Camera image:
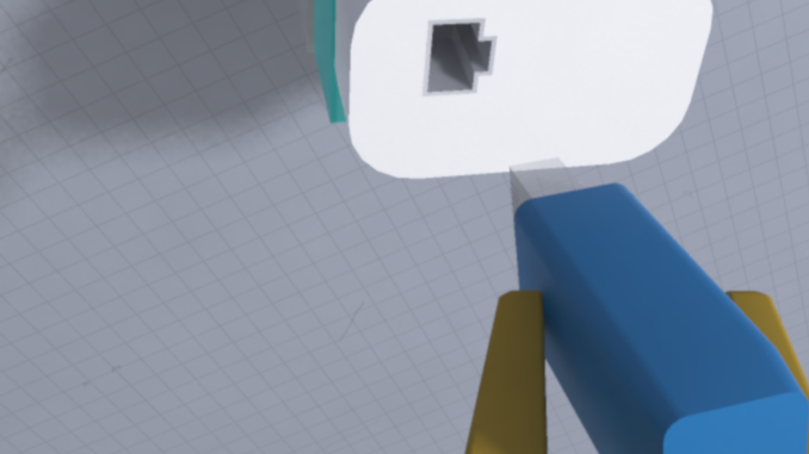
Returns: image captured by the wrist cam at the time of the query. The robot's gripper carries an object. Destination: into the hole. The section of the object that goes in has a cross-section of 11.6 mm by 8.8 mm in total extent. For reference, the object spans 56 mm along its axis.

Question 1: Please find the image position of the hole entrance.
(453, 57)

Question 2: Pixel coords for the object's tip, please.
(535, 200)

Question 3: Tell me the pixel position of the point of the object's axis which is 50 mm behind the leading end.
(704, 434)

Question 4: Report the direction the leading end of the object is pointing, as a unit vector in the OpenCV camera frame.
[-0.23, -0.40, 0.89]

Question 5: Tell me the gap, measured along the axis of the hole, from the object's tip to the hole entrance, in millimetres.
33.6 mm

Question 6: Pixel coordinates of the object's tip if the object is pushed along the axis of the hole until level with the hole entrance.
(475, 59)

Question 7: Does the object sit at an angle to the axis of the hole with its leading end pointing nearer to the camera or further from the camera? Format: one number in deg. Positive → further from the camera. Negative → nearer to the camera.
15

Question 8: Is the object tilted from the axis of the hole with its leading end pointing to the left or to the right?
left

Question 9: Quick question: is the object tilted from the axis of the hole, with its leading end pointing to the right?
no

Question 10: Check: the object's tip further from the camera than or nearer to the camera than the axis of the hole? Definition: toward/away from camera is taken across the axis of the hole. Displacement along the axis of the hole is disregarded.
further

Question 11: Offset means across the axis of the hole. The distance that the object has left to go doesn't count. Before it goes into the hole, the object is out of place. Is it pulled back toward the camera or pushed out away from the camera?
Pushed out

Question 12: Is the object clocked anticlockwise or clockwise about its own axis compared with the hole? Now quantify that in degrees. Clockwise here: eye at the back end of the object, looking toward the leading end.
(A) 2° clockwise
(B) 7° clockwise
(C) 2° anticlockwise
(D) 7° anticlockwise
D

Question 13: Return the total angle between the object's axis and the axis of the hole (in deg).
16°
